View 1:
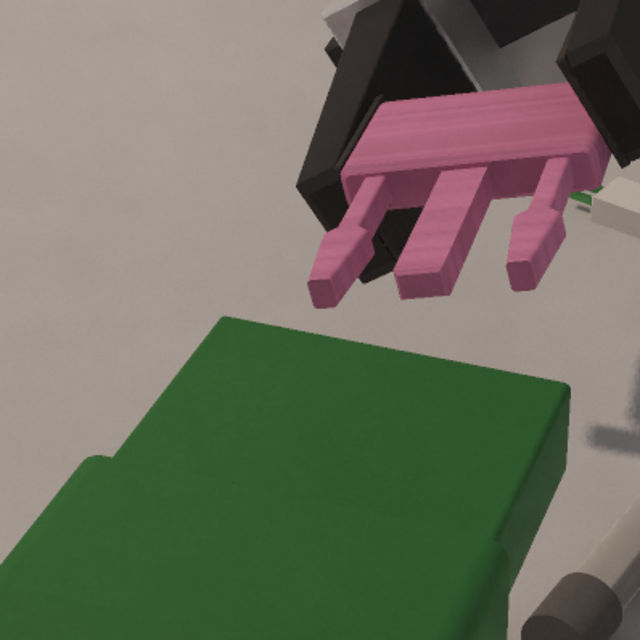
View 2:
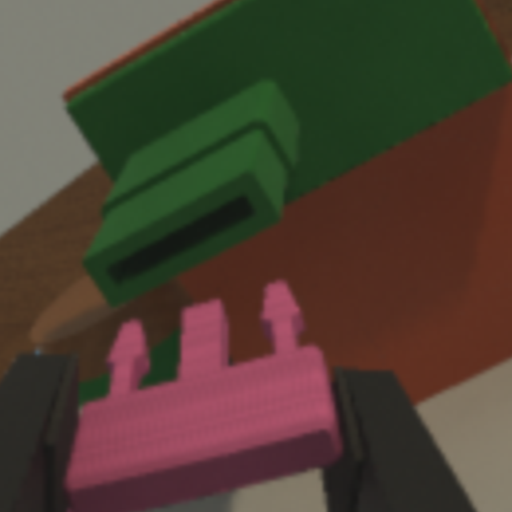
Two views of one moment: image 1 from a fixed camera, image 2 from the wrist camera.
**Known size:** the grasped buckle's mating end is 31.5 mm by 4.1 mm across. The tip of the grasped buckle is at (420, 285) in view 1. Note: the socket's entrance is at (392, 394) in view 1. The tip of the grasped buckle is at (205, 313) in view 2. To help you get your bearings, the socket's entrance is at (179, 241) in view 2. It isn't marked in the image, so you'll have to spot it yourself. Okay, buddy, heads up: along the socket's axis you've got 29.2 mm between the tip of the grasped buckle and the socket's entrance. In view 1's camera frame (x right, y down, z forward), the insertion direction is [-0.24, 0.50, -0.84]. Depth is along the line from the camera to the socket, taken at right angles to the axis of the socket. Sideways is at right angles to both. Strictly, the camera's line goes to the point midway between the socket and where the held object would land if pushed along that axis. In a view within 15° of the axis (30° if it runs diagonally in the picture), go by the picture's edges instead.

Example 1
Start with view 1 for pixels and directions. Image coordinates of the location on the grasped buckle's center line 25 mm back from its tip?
(464, 190)
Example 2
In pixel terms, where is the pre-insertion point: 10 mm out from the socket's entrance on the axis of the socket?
(422, 344)
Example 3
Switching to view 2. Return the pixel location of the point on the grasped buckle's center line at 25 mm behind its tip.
(204, 383)
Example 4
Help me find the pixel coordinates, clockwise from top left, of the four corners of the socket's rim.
(103, 268), (244, 193), (257, 214), (116, 287)
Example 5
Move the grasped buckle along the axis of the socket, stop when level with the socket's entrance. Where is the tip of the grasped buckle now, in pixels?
(221, 248)
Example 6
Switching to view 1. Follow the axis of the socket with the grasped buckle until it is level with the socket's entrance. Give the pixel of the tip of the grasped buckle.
(334, 420)
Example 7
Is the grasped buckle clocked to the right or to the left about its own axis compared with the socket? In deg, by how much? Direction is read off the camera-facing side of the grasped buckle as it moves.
Left, 14.4°
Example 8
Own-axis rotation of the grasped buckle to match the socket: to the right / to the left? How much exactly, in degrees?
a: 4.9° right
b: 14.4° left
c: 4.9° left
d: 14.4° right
d
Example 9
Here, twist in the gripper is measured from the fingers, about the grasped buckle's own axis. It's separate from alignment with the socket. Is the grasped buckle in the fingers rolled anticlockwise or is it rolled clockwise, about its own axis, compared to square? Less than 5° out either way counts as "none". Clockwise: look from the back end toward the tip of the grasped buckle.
Anticlockwise
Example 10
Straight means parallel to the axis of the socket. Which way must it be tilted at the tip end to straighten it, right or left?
left
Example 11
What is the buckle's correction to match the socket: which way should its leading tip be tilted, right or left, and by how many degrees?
Left, 4.2 degrees
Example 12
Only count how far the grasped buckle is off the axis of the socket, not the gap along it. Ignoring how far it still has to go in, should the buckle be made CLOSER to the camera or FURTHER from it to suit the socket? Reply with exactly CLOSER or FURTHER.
CLOSER
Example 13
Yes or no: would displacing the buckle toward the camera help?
Yes
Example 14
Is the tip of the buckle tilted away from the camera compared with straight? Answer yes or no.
no
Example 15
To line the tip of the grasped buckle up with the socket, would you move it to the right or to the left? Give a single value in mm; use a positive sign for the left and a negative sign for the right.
-3.8
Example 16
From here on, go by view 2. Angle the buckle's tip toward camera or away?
toward
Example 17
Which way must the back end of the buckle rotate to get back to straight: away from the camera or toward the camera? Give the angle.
Away from the camera, 2.8°
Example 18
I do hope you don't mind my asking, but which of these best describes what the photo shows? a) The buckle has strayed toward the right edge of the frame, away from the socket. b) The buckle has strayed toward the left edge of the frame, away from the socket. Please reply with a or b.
a
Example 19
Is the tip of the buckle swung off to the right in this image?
No.
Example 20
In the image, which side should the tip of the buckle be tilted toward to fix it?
Right
